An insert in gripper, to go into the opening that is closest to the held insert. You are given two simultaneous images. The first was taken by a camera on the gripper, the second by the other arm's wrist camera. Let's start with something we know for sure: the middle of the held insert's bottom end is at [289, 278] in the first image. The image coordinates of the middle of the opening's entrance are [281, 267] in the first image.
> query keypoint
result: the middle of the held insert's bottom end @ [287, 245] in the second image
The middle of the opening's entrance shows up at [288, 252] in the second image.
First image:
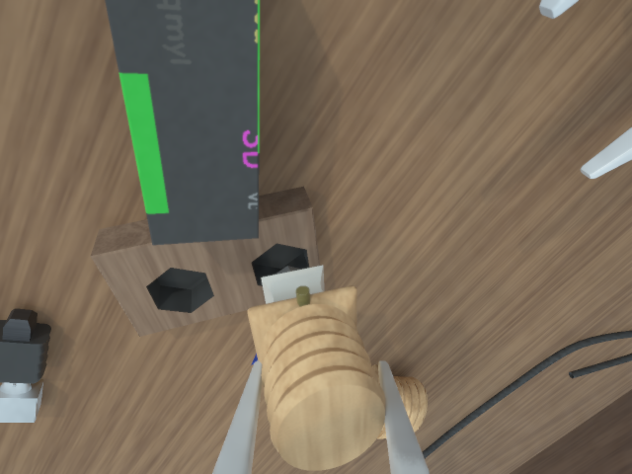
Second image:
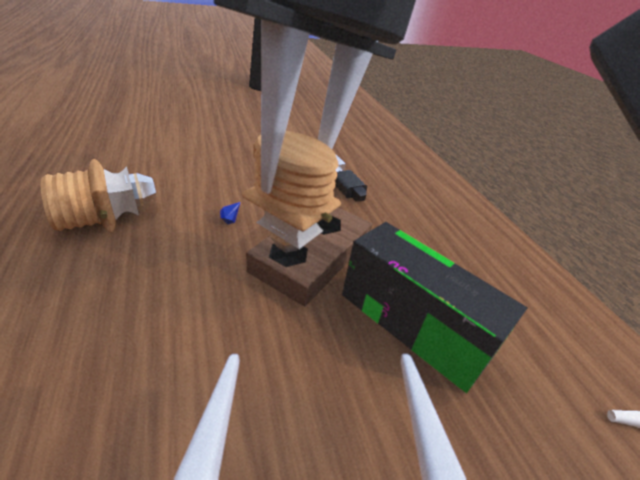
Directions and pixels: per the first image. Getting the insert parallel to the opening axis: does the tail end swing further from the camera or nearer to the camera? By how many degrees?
1° further
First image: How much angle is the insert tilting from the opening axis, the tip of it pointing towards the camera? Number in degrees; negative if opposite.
-1
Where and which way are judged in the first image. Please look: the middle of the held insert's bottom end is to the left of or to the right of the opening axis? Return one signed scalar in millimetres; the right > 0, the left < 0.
2.0
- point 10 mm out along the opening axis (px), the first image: [285, 282]
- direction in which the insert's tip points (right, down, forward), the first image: [-0.25, -0.58, 0.78]
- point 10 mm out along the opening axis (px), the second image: [289, 241]
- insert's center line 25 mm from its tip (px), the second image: [290, 214]
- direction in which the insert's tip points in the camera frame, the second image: [-0.12, 0.76, 0.64]
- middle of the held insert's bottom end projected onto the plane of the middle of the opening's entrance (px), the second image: [287, 254]
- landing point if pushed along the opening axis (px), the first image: [285, 266]
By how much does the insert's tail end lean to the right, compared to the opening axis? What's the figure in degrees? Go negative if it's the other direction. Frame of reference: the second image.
1
